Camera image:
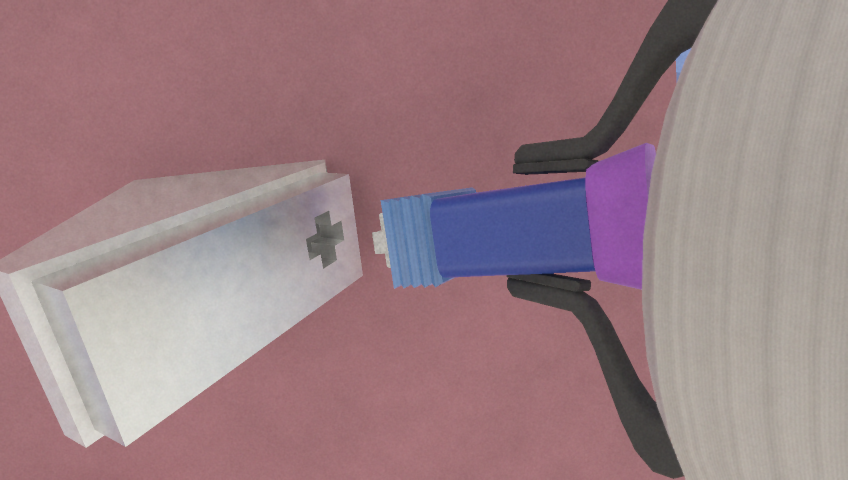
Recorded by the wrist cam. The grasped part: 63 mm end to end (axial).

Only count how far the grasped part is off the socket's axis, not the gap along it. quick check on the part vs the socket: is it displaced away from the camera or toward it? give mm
away from the camera, 4 mm

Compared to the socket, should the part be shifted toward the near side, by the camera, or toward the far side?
Toward the near side, 4 mm.
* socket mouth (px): (326, 239)

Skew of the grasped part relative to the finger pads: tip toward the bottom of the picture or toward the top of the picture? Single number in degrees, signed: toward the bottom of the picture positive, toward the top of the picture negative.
9

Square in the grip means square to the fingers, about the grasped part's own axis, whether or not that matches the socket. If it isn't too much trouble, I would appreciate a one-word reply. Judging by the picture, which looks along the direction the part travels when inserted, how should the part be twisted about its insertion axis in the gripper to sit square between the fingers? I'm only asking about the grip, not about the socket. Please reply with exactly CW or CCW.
CW

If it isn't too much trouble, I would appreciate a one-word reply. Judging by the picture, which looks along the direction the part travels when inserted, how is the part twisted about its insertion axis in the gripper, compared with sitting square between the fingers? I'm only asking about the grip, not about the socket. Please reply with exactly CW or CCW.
CCW
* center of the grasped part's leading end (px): (388, 239)

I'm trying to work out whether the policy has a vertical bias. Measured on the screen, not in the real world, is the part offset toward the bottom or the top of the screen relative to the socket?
Top

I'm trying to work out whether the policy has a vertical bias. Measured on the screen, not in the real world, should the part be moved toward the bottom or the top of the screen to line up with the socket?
Bottom
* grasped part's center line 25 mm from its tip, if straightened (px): (477, 251)

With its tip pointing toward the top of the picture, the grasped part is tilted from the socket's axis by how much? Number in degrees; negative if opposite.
-11

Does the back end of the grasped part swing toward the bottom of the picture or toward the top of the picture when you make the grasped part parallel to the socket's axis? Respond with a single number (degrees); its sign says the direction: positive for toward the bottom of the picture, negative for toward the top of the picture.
11
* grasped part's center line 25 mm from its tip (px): (476, 230)
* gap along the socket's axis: 17 mm
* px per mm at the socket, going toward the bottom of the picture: 3.7
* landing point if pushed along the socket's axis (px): (337, 232)

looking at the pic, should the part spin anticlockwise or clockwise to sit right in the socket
anticlockwise

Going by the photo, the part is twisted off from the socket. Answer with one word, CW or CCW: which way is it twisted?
CW

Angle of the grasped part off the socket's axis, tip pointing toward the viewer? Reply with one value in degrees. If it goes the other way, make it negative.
-3

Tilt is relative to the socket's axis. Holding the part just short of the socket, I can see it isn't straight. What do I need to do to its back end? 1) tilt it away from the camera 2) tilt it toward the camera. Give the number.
1
